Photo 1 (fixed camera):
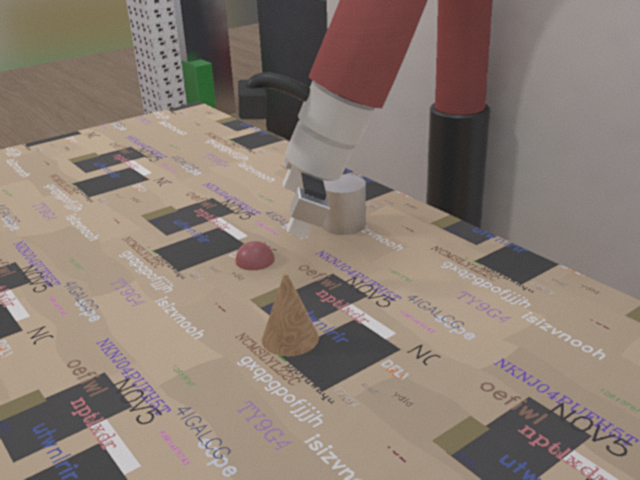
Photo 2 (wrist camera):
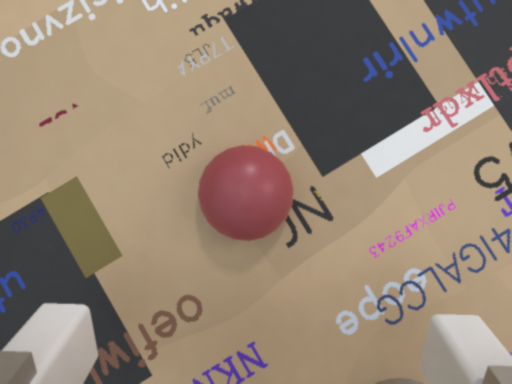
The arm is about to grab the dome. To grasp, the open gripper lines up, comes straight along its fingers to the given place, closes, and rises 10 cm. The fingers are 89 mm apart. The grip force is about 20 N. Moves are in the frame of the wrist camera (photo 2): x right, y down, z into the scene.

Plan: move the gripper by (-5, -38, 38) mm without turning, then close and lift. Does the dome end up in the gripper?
No.

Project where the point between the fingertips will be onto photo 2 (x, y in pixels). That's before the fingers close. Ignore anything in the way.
(245, 194)

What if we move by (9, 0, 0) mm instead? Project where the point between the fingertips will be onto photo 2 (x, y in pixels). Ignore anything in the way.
(289, 335)

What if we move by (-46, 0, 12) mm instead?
(108, 319)

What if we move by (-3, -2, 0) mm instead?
(247, 327)
